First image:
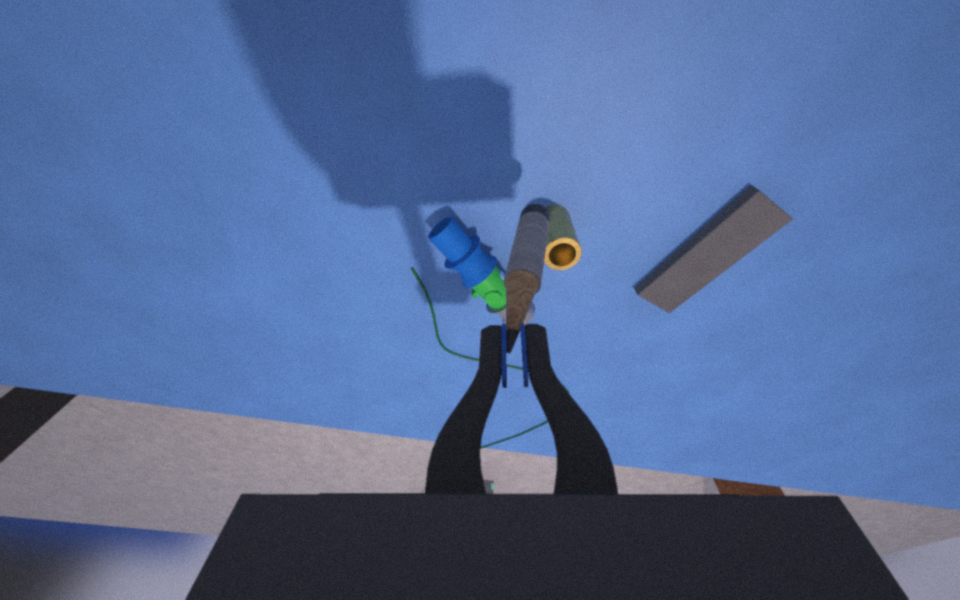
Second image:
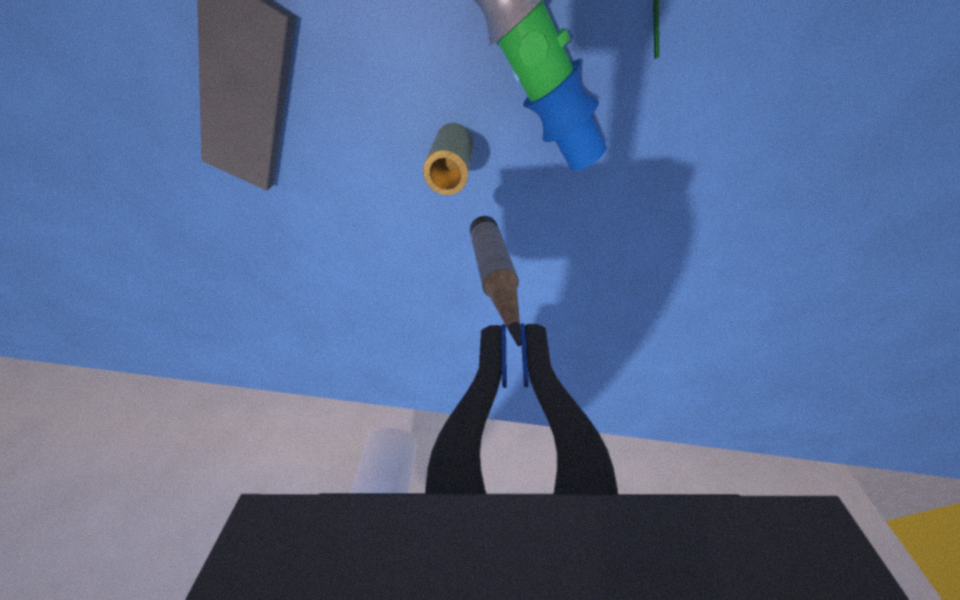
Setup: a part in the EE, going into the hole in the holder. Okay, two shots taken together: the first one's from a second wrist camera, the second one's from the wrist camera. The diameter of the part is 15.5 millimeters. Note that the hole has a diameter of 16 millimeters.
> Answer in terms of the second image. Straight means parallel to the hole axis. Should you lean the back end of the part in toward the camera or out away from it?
away
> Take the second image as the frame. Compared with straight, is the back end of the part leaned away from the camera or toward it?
Toward the camera
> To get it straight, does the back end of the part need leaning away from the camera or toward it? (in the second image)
Away from the camera
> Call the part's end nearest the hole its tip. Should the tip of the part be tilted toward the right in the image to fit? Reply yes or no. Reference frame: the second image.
yes
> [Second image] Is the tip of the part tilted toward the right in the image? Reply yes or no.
no
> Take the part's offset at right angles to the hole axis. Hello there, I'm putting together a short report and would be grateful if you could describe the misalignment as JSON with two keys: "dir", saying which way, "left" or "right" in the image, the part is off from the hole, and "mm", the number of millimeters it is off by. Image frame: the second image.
{"dir": "right", "mm": 24}
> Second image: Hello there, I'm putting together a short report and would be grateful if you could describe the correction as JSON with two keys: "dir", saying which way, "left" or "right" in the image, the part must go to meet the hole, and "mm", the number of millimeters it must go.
{"dir": "left", "mm": 24}
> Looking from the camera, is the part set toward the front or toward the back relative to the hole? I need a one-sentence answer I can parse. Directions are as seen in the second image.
It is set toward the back.
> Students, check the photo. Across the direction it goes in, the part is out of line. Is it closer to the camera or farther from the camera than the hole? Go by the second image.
Farther
